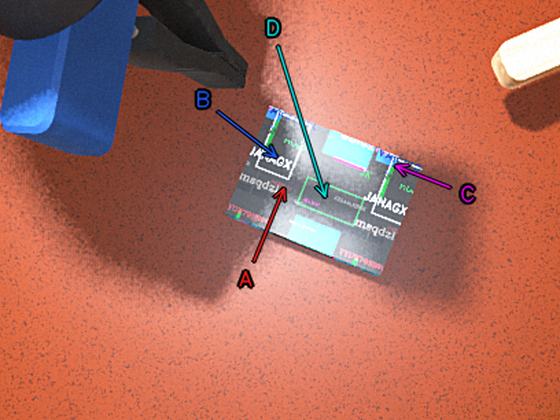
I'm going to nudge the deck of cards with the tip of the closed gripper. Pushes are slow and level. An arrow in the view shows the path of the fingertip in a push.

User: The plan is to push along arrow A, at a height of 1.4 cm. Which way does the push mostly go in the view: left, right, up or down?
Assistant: up

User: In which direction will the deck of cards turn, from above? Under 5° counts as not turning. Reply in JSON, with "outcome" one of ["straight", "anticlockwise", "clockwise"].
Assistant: {"outcome": "clockwise"}
